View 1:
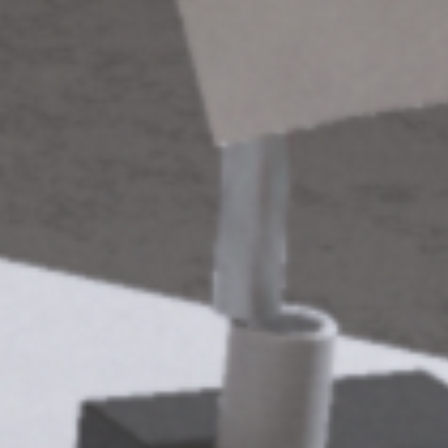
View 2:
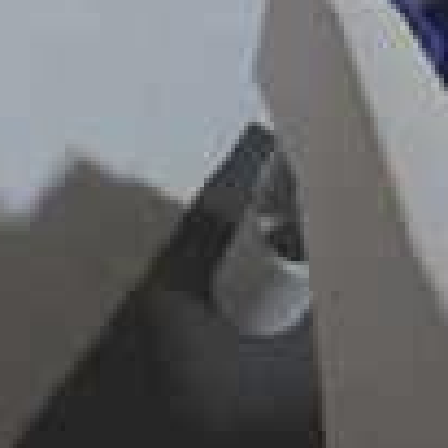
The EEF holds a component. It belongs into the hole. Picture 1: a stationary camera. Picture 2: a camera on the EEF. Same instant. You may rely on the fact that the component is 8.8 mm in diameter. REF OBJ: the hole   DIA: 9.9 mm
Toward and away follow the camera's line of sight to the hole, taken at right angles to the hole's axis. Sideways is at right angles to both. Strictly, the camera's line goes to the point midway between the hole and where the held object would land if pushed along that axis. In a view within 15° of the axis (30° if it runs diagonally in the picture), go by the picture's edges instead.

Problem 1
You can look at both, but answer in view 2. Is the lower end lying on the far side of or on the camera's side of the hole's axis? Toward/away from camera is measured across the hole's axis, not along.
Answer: Far side
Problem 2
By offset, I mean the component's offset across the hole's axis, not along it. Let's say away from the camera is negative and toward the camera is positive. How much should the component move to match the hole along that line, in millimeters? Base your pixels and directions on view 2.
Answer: +3 mm
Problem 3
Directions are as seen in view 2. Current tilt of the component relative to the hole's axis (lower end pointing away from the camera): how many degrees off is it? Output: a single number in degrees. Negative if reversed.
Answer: -3
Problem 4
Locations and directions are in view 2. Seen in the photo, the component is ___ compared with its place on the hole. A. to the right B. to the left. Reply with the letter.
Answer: B
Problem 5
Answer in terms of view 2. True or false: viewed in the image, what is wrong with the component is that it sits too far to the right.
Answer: False
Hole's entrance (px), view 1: (283, 320)
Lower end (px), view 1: (246, 311)
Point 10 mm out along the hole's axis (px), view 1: (291, 244)
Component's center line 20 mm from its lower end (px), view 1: (257, 157)
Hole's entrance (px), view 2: (300, 226)
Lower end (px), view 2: (287, 193)
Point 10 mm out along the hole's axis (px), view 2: (324, 186)
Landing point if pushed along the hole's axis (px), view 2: (286, 195)
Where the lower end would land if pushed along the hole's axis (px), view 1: (245, 314)
